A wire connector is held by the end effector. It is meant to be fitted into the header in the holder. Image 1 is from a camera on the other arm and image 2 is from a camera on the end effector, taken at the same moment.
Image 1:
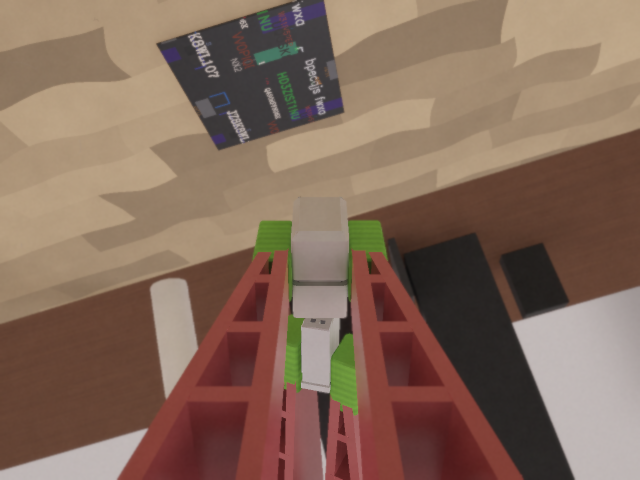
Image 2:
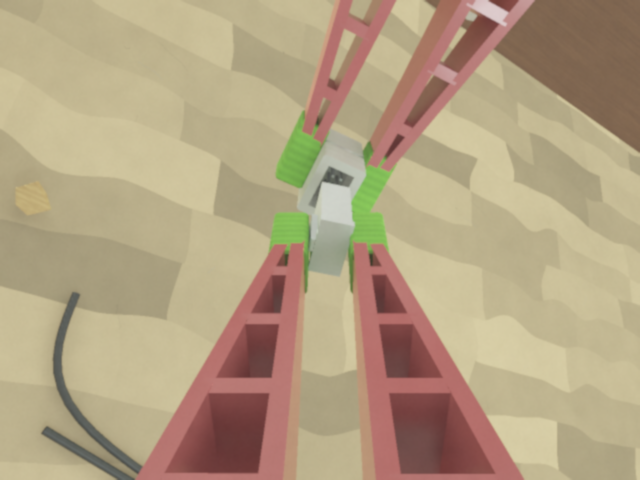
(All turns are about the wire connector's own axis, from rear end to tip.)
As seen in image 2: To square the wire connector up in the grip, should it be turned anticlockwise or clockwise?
Anticlockwise
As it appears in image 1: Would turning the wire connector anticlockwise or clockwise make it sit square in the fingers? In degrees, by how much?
Clockwise, 13°
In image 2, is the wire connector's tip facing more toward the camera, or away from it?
Away
